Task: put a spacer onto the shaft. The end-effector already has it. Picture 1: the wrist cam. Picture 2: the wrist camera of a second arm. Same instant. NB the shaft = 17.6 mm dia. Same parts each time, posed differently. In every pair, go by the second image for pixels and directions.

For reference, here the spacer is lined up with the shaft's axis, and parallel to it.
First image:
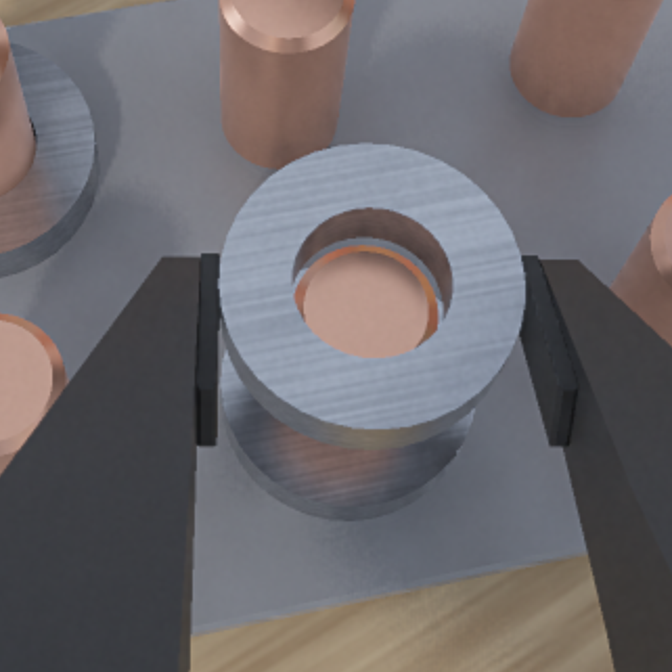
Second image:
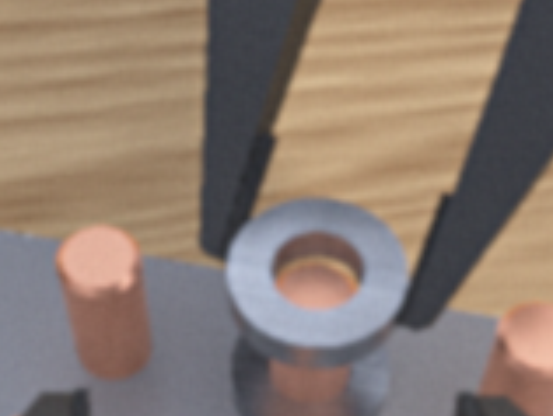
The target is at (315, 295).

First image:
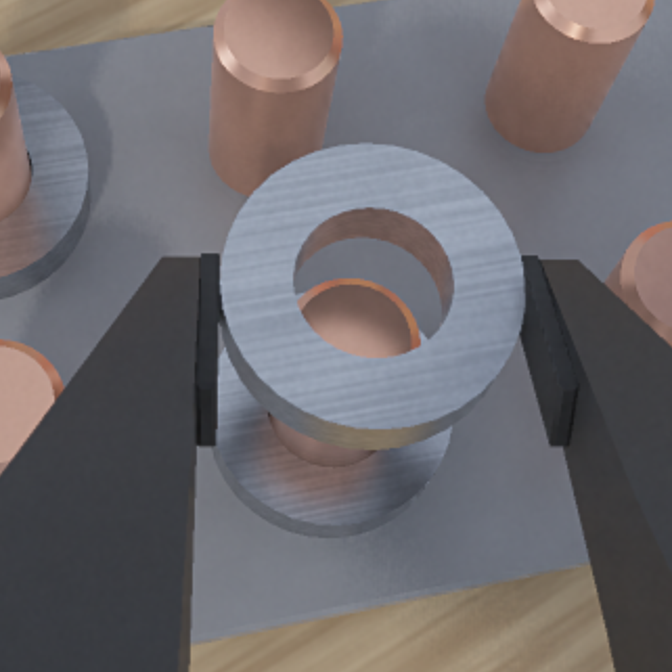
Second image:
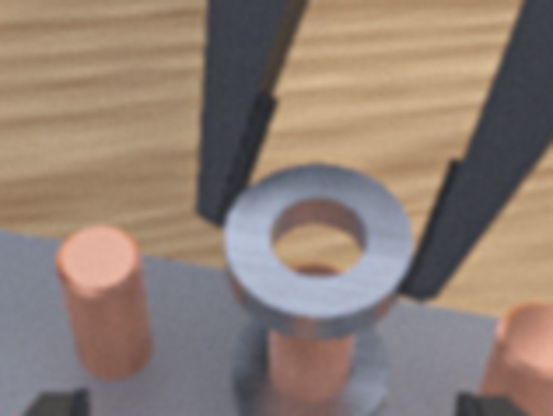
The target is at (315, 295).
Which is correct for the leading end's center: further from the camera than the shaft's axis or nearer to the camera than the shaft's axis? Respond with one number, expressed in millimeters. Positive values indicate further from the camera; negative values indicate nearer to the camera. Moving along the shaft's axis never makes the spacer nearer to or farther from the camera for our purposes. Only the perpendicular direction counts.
0
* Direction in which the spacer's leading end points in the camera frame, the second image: [0.03, 0.46, 0.89]

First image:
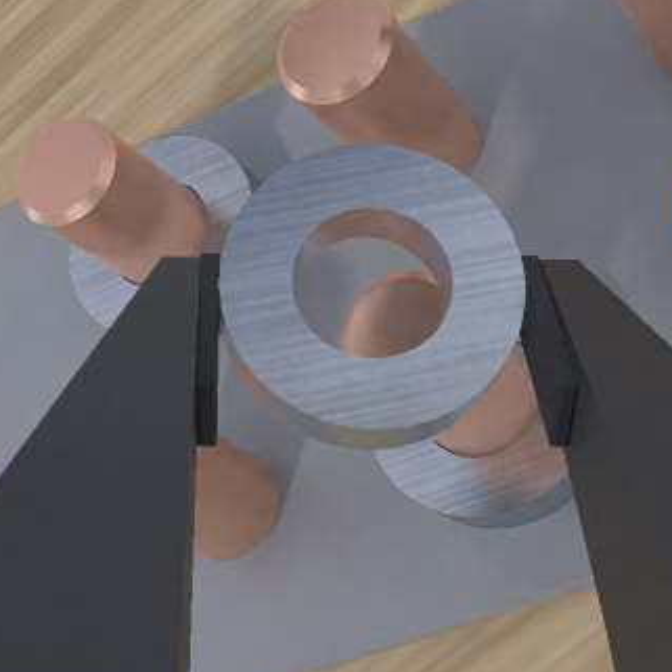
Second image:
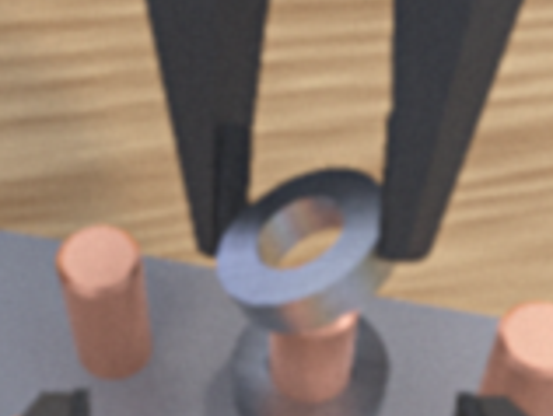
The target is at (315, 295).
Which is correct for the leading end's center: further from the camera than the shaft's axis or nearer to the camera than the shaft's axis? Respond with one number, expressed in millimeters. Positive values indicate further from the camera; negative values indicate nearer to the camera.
0
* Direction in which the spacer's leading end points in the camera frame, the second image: [0.46, 0.58, 0.67]

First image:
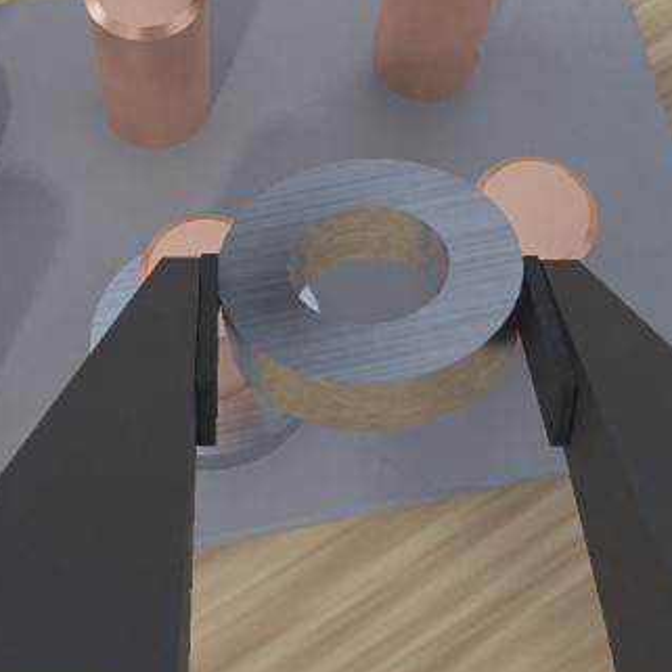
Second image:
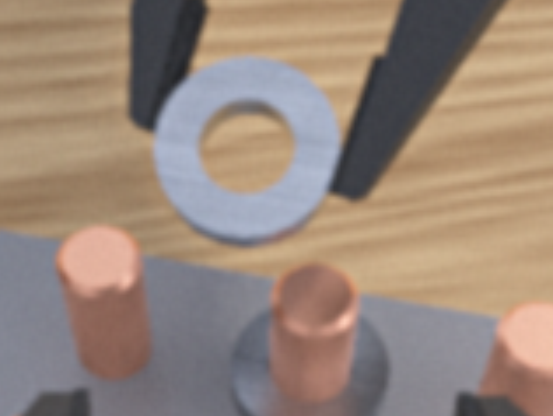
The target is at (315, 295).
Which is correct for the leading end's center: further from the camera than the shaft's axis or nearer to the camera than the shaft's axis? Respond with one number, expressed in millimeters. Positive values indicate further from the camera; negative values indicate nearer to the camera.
19
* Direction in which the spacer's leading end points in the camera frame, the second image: [0.09, 0.09, 0.99]

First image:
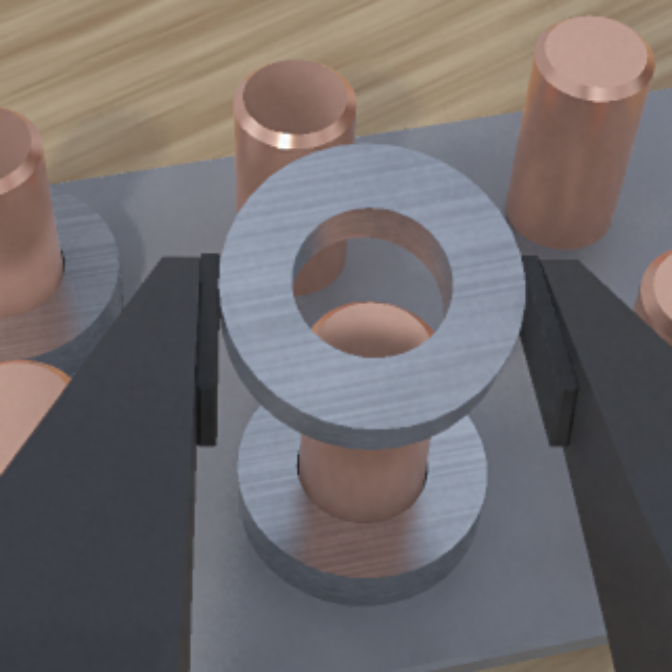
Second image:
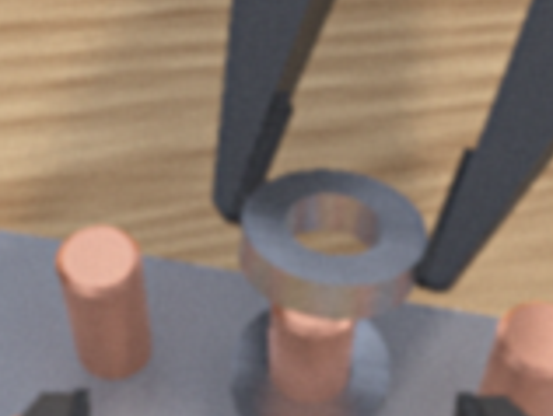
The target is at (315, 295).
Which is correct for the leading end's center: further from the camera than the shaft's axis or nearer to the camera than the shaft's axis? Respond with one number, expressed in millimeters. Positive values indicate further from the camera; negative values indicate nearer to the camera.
1
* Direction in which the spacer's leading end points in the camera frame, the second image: [-0.07, 0.67, 0.74]
